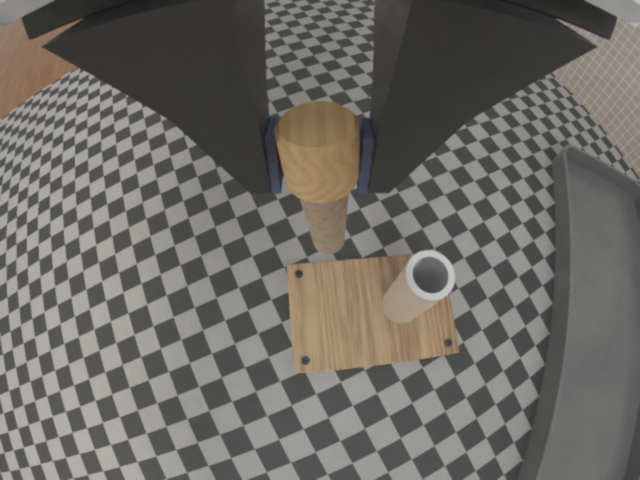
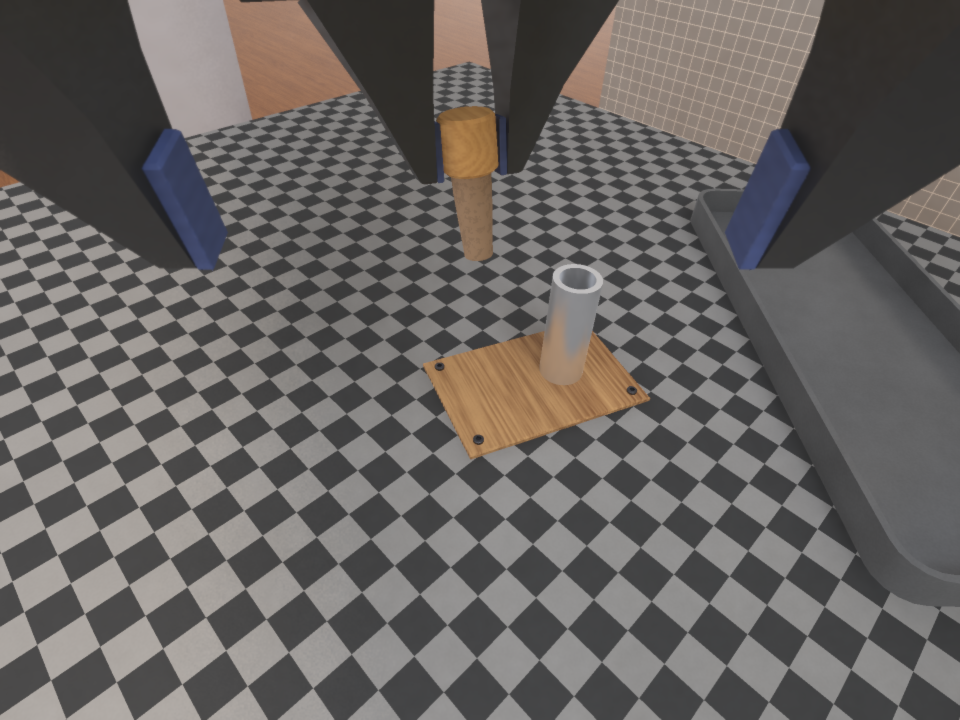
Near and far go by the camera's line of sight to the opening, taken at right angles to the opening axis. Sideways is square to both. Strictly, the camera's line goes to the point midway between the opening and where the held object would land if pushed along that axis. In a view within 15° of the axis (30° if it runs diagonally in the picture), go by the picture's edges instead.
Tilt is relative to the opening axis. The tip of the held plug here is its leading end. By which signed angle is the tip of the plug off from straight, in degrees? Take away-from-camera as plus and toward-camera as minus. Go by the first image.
-5°
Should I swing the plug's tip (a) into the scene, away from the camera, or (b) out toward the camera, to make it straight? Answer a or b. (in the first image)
a
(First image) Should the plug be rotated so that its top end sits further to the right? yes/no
yes
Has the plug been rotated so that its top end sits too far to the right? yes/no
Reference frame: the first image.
no
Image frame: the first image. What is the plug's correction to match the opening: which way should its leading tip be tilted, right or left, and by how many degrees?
Left, 8 degrees
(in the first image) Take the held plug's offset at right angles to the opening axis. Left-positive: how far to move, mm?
-35.0 mm
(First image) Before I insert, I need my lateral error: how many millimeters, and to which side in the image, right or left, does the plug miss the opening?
35.0 mm, left
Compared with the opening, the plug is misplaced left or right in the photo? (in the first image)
Left
